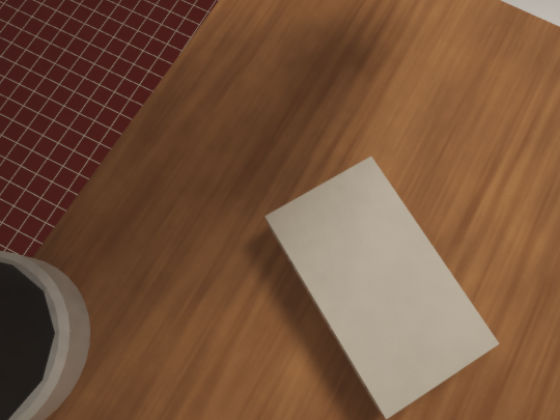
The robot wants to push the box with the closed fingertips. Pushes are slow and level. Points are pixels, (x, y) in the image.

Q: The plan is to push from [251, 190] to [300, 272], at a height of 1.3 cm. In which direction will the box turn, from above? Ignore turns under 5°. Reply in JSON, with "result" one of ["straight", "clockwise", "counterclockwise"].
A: {"result": "counterclockwise"}

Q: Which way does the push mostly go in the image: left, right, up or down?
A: down
